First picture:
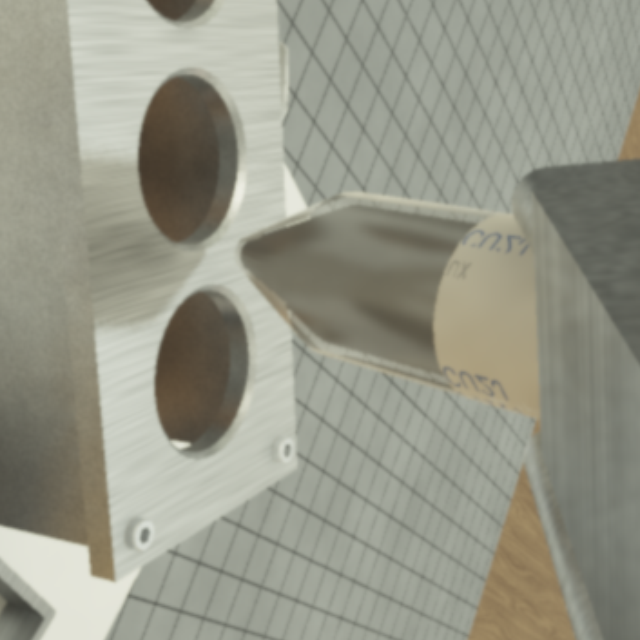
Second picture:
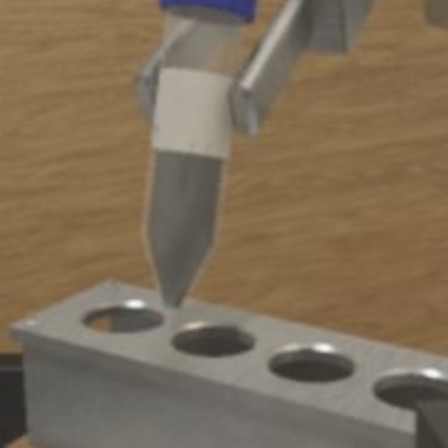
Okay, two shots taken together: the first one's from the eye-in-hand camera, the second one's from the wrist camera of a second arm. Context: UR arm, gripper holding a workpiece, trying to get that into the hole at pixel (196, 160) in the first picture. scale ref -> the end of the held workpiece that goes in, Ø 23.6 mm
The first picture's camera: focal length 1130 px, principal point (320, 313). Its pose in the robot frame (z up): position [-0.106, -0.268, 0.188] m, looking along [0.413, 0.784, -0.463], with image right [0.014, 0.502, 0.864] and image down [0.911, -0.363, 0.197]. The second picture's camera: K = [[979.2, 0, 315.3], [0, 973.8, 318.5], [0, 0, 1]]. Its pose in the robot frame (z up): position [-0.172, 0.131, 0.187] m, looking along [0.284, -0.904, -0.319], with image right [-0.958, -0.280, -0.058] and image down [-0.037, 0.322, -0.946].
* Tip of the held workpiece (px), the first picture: (249, 253)
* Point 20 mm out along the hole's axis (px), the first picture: (307, 162)
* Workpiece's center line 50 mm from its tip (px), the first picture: (510, 311)
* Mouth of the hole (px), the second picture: (213, 339)
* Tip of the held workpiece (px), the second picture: (171, 307)
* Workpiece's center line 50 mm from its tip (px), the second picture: (190, 147)
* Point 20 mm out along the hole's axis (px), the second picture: (214, 278)
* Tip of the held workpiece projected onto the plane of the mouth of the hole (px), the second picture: (171, 331)
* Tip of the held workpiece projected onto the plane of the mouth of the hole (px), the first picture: (207, 250)
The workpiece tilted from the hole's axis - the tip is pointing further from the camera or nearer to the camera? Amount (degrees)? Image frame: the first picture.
Further, 16°
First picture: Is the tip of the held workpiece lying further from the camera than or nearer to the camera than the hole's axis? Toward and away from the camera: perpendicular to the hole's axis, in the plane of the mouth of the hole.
Further
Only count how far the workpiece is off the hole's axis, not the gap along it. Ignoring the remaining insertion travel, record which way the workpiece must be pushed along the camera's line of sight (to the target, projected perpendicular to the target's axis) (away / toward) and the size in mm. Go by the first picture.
Toward, 3.7 mm
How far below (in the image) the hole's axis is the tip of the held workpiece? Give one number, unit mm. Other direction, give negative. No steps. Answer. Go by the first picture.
13.9
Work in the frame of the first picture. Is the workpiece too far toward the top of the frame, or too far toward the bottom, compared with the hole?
Too far toward the bottom
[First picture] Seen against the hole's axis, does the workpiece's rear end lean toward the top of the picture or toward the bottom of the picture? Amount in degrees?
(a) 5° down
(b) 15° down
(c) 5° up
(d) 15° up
a
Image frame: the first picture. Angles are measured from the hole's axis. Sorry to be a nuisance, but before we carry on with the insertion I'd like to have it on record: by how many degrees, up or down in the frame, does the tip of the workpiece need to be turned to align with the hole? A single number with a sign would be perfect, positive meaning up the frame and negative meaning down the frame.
-5°
